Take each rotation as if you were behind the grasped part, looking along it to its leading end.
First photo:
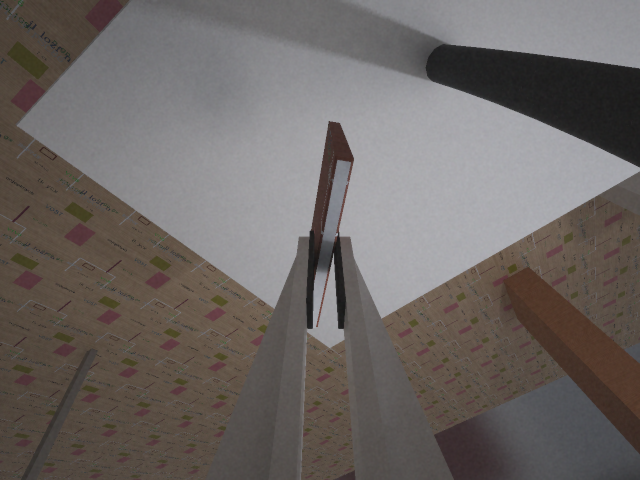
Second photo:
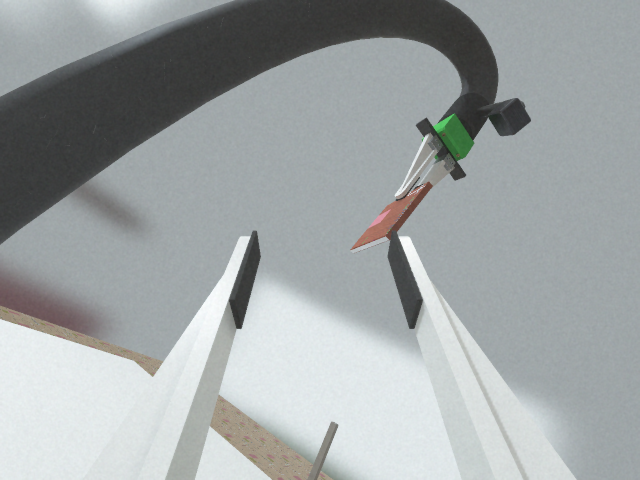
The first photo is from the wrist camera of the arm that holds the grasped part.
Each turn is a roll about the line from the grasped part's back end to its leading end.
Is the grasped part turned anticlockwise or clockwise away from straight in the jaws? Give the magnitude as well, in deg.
9° clockwise
